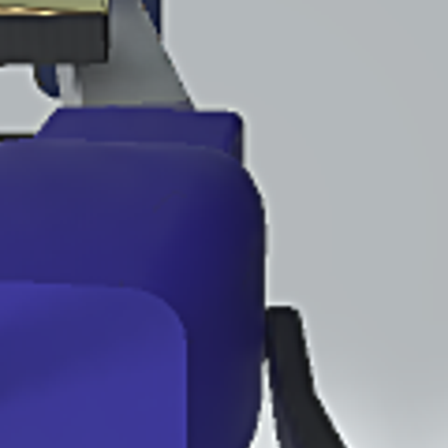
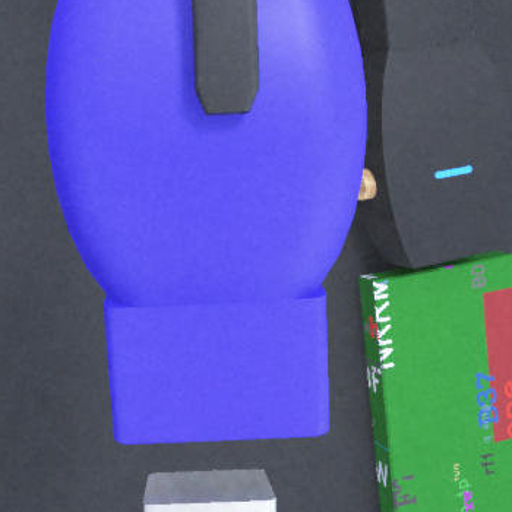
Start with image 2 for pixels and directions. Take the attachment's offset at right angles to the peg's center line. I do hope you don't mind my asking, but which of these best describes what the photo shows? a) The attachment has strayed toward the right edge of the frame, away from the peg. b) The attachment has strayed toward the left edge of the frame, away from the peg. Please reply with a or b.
a

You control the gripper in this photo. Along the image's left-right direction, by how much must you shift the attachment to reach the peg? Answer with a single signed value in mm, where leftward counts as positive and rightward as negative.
+1.7 mm

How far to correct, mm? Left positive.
1.7 mm

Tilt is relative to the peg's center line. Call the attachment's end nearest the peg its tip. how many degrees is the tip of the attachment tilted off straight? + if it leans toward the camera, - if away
-15.6°
